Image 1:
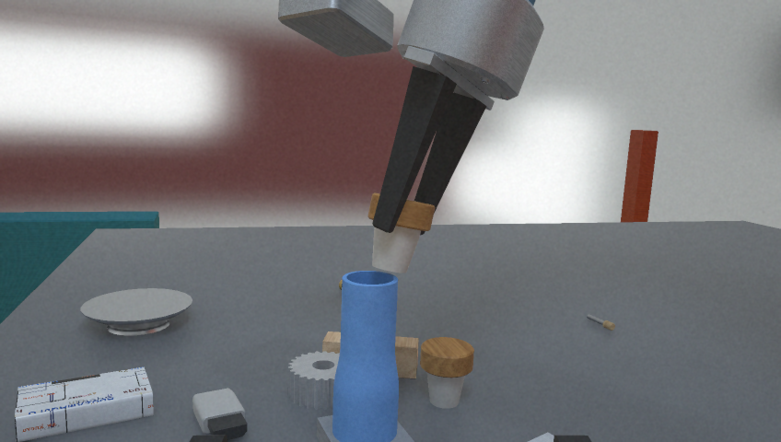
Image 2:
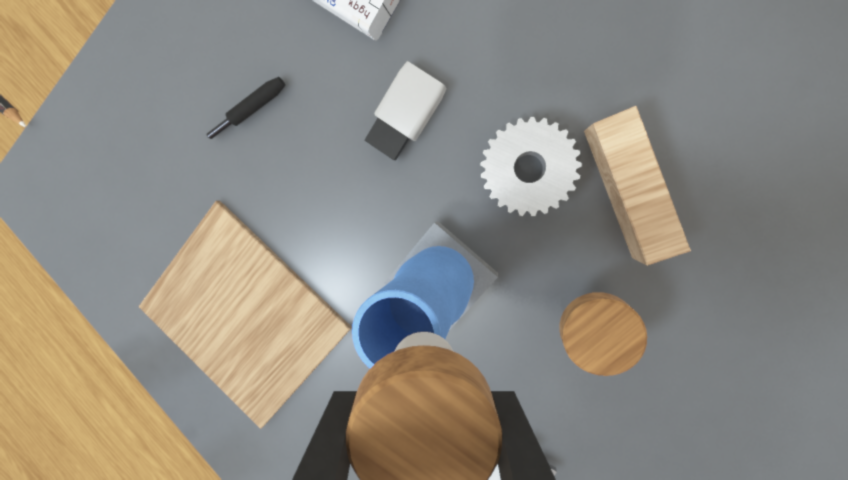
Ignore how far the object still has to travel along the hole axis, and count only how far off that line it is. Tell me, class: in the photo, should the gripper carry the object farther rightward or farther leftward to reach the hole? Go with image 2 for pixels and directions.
It should carry it farther leftward.

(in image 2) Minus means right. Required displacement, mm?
10 mm

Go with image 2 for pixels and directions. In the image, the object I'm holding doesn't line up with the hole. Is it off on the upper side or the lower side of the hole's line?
lower

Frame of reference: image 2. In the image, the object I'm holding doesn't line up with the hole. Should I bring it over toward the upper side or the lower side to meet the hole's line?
upper

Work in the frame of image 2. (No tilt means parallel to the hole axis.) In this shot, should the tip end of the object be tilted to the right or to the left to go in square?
It should be tilted to the right.

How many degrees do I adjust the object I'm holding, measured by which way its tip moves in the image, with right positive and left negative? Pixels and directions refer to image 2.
11°

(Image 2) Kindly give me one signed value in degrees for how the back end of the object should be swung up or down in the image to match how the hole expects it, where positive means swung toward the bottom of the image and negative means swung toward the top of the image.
-5°

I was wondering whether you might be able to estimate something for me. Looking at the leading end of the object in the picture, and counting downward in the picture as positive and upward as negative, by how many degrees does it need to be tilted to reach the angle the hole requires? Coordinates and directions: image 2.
+5°

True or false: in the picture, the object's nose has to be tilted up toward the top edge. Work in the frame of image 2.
False
